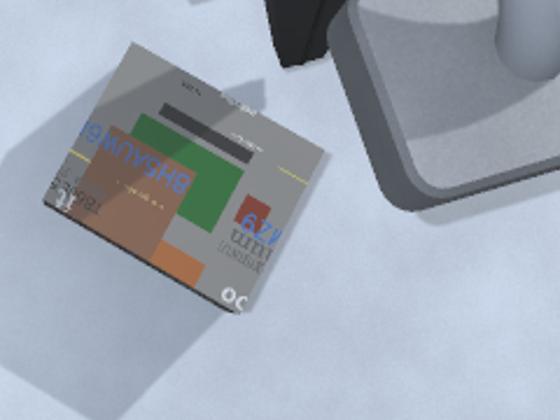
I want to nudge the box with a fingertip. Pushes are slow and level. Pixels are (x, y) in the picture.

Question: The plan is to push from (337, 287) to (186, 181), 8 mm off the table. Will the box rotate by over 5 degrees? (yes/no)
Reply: no
